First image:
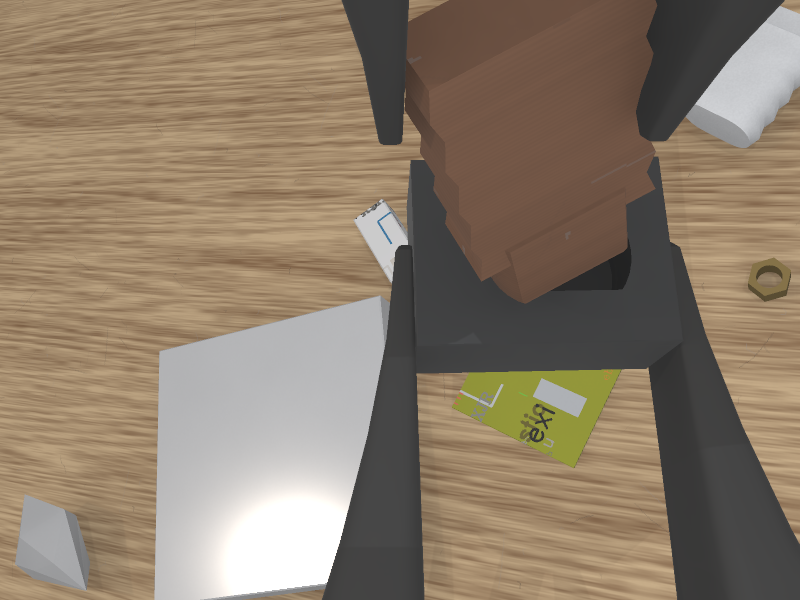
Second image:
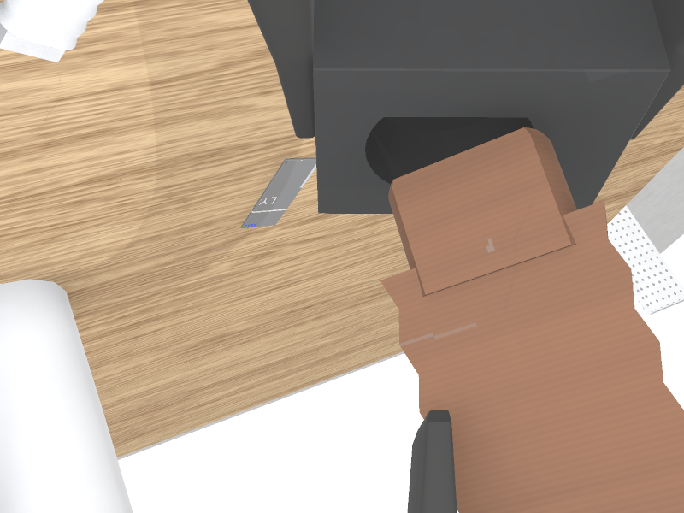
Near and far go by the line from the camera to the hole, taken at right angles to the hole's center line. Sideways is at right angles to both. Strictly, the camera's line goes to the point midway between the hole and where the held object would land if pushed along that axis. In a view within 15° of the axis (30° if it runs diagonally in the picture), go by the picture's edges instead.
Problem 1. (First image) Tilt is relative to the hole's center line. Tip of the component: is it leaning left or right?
Right.
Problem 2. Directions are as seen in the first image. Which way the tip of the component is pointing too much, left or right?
It points too much to the right.
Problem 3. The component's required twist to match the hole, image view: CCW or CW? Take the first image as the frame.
CW
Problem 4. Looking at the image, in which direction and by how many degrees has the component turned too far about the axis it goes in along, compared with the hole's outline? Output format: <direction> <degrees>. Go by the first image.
counterclockwise 24
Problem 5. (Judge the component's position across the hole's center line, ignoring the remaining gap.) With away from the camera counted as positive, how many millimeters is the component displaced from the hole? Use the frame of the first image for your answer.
-1.6 mm
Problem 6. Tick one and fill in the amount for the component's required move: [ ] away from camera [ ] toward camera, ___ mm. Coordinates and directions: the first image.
Away from camera, 1.6 mm
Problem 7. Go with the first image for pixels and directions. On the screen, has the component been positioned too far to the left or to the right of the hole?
It has been positioned too far to the left.
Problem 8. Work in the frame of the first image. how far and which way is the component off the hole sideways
0.9 mm left
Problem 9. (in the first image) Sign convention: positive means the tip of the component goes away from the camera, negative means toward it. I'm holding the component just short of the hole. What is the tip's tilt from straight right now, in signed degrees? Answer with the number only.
-3
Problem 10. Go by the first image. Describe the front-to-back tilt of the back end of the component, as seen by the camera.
Leaning away from the camera
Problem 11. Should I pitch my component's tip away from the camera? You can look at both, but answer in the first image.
Yes.
